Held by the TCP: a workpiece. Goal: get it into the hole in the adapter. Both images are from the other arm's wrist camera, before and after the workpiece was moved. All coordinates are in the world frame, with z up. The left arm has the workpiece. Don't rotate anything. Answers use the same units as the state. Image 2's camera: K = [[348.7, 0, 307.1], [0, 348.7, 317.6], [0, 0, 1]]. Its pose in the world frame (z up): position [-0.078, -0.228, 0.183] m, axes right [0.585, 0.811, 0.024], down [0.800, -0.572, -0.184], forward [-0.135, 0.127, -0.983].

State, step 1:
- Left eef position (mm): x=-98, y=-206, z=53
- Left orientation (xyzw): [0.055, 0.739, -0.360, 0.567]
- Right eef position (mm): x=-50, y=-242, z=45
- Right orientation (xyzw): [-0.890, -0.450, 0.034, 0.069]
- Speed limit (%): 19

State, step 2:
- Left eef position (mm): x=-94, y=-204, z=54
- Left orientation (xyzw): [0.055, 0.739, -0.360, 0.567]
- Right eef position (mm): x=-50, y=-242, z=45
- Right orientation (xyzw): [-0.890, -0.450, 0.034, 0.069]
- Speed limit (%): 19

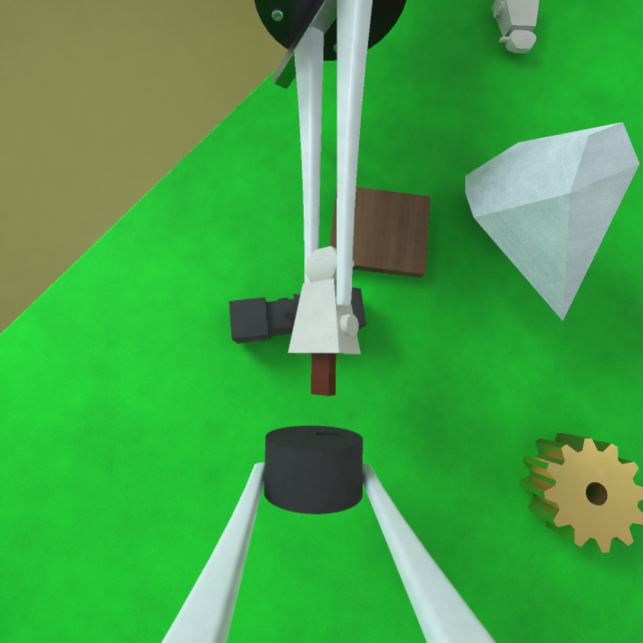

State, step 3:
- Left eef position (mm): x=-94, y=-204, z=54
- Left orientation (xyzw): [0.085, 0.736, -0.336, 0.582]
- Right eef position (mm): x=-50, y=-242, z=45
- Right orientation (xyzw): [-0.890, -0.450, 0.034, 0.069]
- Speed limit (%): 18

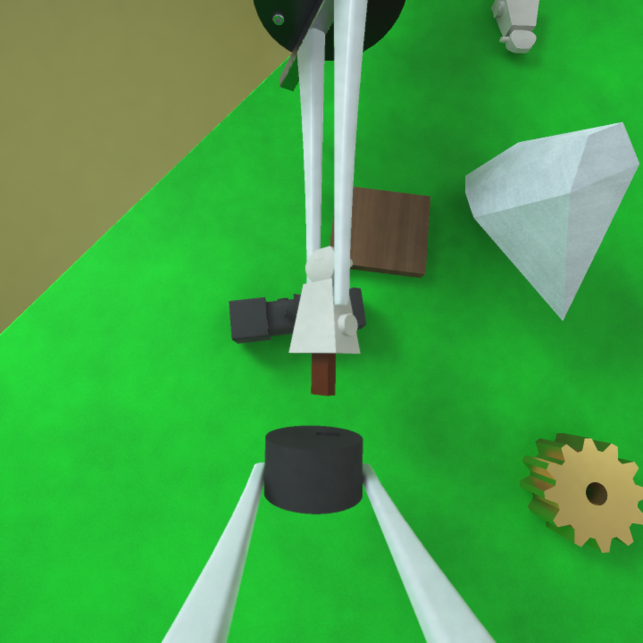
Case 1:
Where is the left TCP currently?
x=-94, y=-204, z=54
